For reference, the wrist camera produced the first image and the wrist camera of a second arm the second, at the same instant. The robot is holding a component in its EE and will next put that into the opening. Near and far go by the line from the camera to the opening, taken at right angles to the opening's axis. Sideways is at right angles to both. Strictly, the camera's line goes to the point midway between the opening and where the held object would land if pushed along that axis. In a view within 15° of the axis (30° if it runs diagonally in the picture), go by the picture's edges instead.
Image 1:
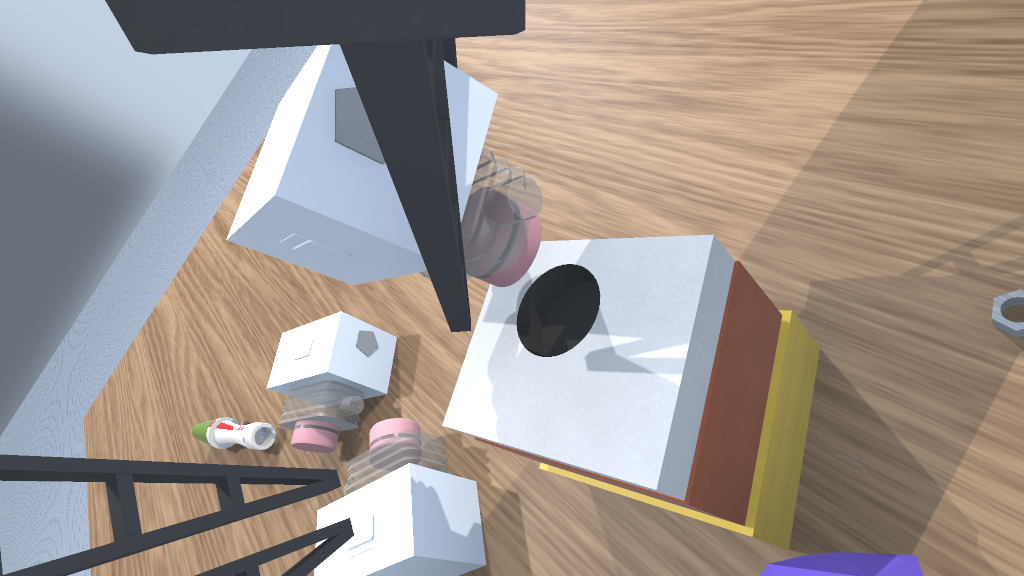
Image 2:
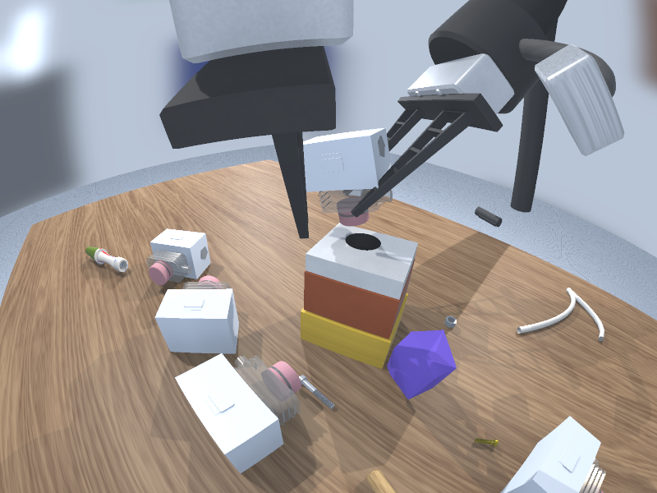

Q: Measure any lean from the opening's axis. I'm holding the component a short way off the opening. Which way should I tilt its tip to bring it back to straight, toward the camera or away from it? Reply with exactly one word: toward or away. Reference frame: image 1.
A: away
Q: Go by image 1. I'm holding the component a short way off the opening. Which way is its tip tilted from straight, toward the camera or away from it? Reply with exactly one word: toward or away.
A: toward
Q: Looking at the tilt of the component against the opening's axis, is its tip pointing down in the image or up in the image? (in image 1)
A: up
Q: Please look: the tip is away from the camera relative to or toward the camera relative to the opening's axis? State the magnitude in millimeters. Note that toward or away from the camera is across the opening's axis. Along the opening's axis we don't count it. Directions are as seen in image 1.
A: 15.9 mm away
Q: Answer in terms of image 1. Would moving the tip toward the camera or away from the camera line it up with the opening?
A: toward
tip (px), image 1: (516, 248)
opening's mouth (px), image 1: (556, 309)
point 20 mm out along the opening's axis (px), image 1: (504, 274)
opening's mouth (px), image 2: (363, 241)
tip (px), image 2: (354, 220)
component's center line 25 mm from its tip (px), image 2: (348, 186)
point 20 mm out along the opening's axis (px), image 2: (366, 214)
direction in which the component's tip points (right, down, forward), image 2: [0.19, 0.87, 0.46]
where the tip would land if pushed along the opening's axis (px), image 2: (353, 230)
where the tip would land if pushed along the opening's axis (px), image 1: (535, 262)
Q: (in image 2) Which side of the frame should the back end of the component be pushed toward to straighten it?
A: Right
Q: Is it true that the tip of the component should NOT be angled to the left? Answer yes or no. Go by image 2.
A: no
